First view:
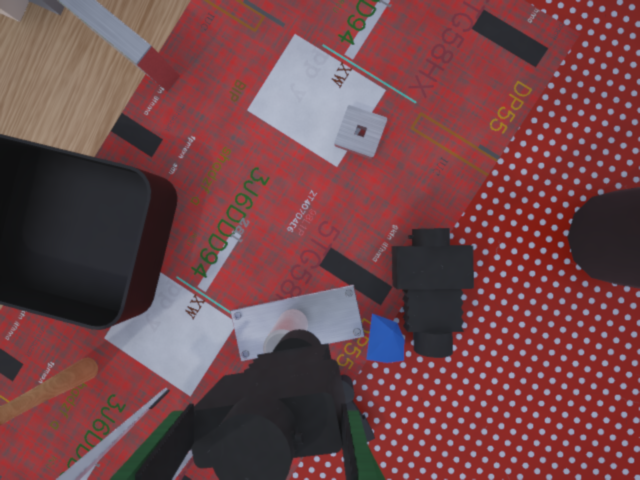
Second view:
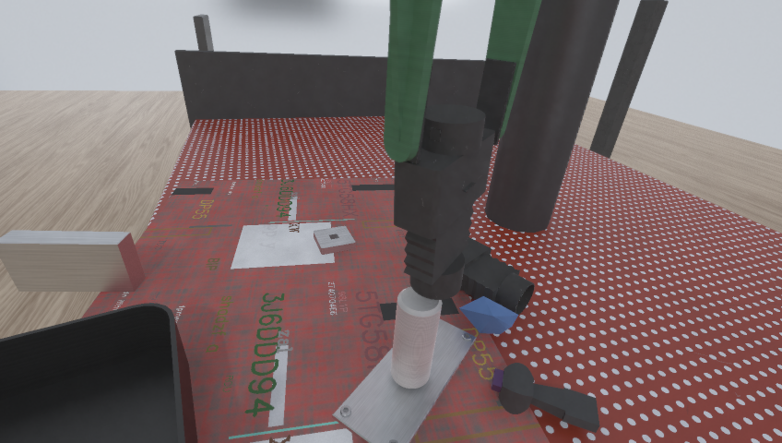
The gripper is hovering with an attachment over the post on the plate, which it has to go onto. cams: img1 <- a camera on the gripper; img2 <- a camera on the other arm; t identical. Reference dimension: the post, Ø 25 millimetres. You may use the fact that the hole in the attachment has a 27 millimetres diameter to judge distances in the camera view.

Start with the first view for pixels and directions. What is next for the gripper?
Swing the attachment's tail end 4° right, pivoting on its leading end. Shift the attachment 12 mm left and 4 mm away from the camera. Then push it straight on.
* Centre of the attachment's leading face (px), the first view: (300, 352)
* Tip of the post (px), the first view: (281, 349)
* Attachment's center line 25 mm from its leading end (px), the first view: (292, 368)
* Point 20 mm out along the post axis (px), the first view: (276, 361)
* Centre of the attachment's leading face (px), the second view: (435, 281)
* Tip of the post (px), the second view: (420, 298)
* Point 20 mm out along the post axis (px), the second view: (423, 269)
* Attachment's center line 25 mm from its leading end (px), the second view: (438, 246)
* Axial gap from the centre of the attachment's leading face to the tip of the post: 5 mm
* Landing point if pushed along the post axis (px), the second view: (434, 288)
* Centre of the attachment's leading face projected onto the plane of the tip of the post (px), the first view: (301, 349)
